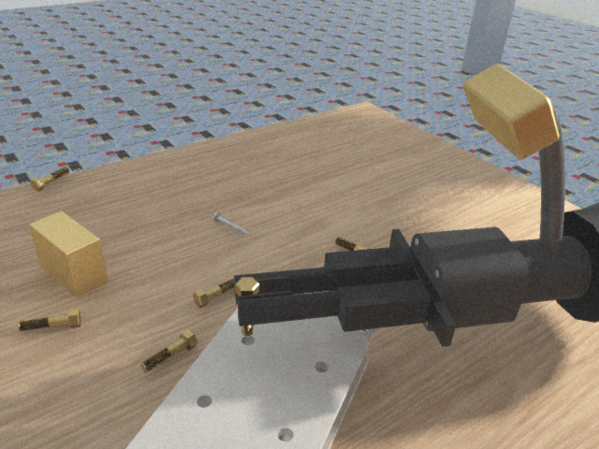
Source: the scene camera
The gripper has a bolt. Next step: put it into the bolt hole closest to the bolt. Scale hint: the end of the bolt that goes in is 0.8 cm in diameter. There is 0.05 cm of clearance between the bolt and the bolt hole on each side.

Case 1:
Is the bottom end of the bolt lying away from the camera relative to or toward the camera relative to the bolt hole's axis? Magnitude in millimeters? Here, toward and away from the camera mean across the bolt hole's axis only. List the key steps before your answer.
Lower end at (247,332), bolt hole at (248,340)
Gap along the axis ≈ 12.0 mm
Pushed straight in, it lands at (247,345)
Its miss has a component of 5.0 px toward the camera
Scale that way ≈ 1.1 px/mm
Offset = 5.0 / 1.1 = 4.5 mm
Answer: Toward, 4.5 mm
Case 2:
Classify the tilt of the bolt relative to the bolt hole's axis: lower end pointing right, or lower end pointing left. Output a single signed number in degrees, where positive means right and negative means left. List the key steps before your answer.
Lower end at (247,332)
30 mm back along its center line: (247,297)
If it were straight, that would be at (246,297)
The difference has a component of 0.4 px right
At about 1.62 px/mm, that's 0.4 / 1.62 = 0.2 mm
Its back end leans asin(0.2 / 30) = 0° that way
Answer: 0
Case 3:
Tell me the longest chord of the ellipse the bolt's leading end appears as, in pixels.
12 px
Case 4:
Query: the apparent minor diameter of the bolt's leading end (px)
8 px
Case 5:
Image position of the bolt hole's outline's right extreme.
(254,340)
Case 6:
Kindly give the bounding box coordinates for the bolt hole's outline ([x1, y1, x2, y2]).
[241, 335, 254, 345]
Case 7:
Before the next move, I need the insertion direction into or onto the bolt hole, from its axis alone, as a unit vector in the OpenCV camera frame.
[-0.04, 0.83, 0.56]
